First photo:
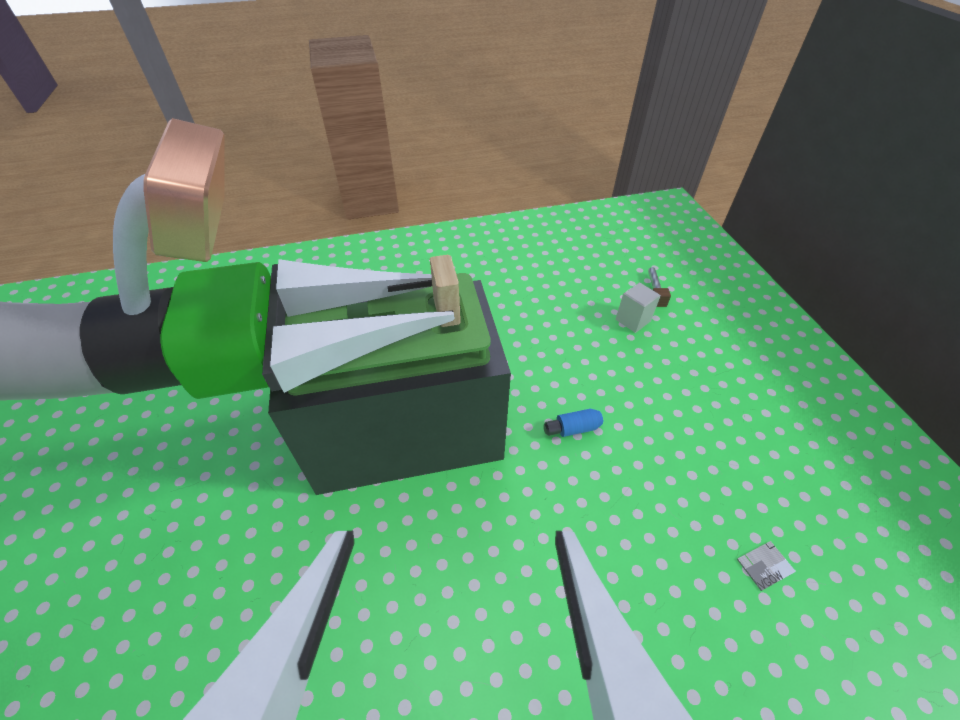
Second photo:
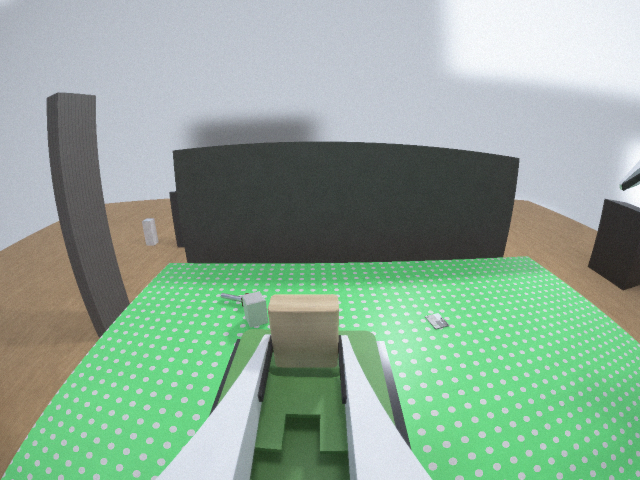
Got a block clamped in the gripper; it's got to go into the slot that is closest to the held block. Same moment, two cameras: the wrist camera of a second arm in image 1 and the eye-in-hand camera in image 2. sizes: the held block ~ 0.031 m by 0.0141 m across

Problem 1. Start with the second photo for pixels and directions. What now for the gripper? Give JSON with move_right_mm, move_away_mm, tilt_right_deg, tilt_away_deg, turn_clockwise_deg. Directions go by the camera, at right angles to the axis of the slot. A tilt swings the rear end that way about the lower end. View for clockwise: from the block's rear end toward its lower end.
{"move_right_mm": -0.2, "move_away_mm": -0.6, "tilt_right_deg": 1, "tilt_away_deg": 0, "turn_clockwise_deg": 1}
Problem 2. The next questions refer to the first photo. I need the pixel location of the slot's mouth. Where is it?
(446, 311)
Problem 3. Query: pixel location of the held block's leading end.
(446, 310)
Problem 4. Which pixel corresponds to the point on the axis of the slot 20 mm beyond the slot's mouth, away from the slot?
(444, 288)
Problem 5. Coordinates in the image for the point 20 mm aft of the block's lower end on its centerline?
(445, 288)
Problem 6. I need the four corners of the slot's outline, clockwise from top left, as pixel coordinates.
(426, 294), (456, 290), (466, 328), (434, 333)
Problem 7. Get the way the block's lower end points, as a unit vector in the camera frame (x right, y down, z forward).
[0.01, 0.66, 0.75]
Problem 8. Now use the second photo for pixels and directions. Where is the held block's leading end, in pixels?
(306, 358)
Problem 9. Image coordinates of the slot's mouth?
(306, 359)
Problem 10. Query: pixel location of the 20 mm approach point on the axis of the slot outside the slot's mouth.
(305, 330)
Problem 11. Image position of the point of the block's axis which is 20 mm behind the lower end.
(305, 328)
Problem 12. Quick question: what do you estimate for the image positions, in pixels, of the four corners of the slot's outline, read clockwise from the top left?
(272, 344), (343, 345), (345, 375), (265, 373)
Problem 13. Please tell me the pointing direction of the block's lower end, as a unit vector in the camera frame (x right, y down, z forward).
[0.01, 0.93, 0.36]
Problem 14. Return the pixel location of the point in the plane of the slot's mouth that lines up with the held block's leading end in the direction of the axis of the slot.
(306, 358)
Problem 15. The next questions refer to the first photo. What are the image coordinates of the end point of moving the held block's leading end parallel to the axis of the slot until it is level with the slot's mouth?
(446, 311)
